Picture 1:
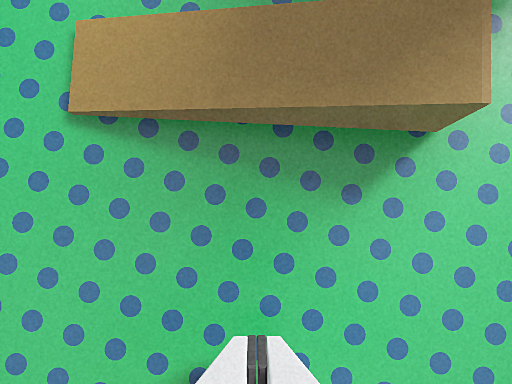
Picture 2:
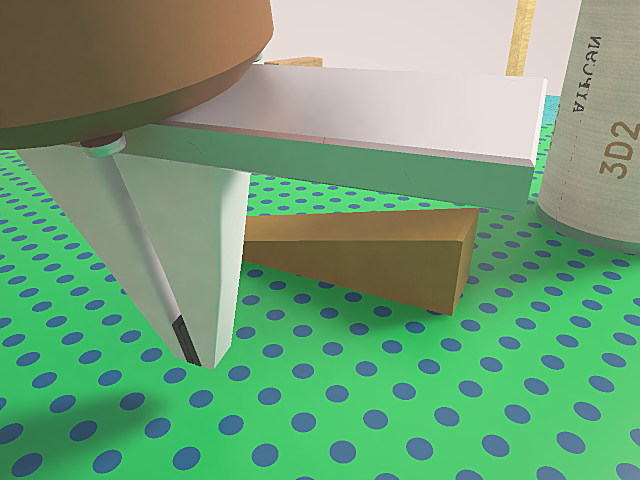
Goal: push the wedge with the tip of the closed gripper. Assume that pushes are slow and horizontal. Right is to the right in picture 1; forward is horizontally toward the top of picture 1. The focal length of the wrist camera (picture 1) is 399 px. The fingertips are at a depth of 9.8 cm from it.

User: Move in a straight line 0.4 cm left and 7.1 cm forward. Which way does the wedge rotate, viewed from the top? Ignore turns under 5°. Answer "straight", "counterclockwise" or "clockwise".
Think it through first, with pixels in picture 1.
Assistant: The push goes from (256, 350) to (242, 67).
In picture 1, it goes mostly up.
The center of mass is at (308, 67). Projected to the push's height, it's at (310, 63).
The push's line passes left of the center of mass.
Pushing up, left of the center of mass, turns it clockwise.
Answer: clockwise
